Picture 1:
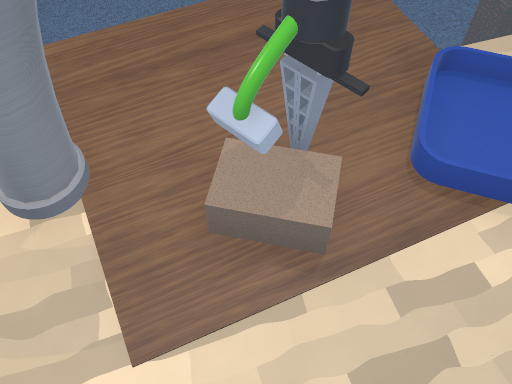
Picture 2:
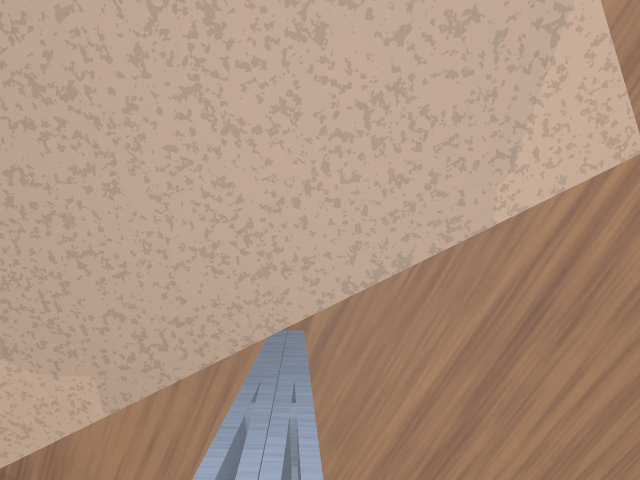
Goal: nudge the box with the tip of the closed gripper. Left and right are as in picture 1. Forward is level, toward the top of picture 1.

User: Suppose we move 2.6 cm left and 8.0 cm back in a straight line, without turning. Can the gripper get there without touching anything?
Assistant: No
